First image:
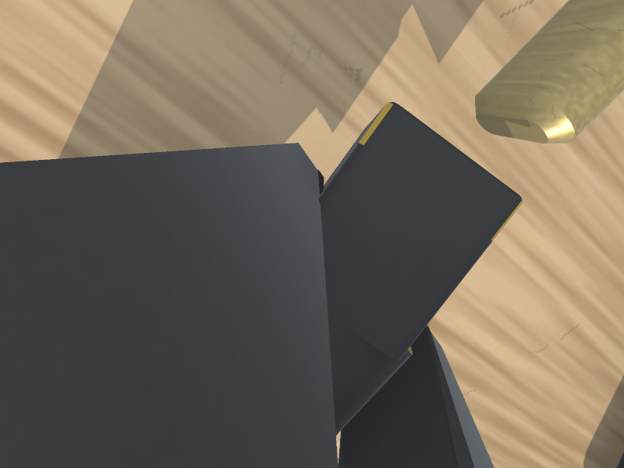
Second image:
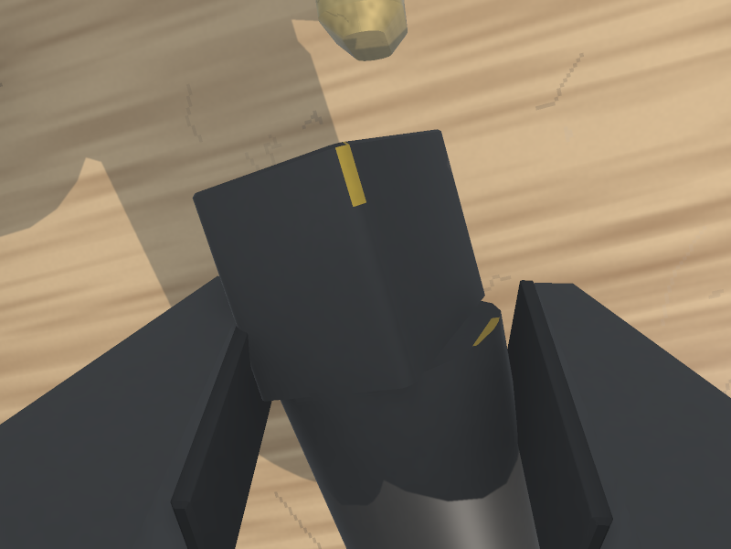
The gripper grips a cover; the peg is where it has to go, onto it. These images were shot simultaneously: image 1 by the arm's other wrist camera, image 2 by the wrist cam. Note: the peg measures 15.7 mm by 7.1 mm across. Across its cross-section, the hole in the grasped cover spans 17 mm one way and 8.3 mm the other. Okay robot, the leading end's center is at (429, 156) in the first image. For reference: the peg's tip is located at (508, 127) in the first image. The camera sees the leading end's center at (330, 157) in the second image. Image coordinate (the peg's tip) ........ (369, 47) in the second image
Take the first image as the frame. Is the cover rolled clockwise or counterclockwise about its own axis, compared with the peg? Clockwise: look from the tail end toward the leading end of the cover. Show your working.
Across its leading end, its midline runs from (375, 115) to (483, 195)
Matched to the peg, that would run from (381, 115) to (472, 192)
So it's rolled about 19° counterclockwise
Final answer: Counterclockwise
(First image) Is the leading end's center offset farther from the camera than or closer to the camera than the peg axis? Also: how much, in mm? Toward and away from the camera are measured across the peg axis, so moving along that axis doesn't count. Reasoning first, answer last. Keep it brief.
The first image: leading end at (429, 156), peg at (508, 127)
The second image: leading end at (330, 157), peg at (369, 47)
Let g be the gap along the axis, d the offset away from the first image's camera, and s the offset to the right in the first image
s ≈ -4.2 mm
In the first image it looks 7.5 mm out along the axis: 0.93 g + 0.37 d + 0.01 s = 7.5
In the second image it looks -4.9 mm across the axis (right is positive): 0.56 d + 0.83 s = -4.9
Solving: g = 9.1 mm, d = -2.5 mm
Final answer: 2.5 mm closer
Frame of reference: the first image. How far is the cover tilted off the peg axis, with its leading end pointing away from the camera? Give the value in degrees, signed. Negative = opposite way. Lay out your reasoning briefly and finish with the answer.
Leading end at (429, 156)
10 mm back along its center line: (376, 227)
If it were straight, that would be at (367, 219)
The difference has a component of 0.4 px farther from the camera
At about 0.55 px/mm, that's 0.4 / 0.55 = 0.7 mm
Its tail end leans asin(0.7 / 10) = 4° that way, so its leading end points closer to the camera
Final answer: -4
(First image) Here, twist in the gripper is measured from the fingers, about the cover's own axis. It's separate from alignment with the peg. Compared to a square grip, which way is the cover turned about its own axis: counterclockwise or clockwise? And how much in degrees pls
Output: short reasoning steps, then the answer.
Across its leading end, its midline runs from (375, 115) to (483, 195)
Square in the fingers, that would run from (383, 115) to (470, 191)
So it's rolled about 23° counterclockwise
Final answer: 23 degrees counterclockwise
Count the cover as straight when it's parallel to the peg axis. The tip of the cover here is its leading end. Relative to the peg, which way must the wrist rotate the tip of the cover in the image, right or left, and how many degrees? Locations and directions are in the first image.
Right, 8 degrees
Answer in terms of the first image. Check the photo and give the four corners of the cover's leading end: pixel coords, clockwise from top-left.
(391, 97), (528, 201), (453, 192), (365, 127)
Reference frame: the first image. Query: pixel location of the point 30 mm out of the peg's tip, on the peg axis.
(328, 310)
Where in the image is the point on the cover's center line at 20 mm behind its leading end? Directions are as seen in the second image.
(389, 352)
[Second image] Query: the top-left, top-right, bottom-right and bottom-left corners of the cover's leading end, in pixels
(185, 196), (338, 141), (443, 127), (326, 166)
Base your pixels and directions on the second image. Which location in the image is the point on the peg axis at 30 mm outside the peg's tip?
(409, 360)
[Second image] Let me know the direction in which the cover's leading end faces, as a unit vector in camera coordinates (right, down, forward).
[-0.29, -0.94, -0.16]
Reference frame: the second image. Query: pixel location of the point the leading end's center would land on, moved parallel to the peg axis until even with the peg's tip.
(316, 55)
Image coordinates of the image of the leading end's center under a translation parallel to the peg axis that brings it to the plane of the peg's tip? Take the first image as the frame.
(488, 96)
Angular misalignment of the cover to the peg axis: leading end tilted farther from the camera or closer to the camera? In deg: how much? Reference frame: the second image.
1 degree farther
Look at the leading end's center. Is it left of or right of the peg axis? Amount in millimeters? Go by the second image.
4.9 mm left
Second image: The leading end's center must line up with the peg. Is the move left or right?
Right
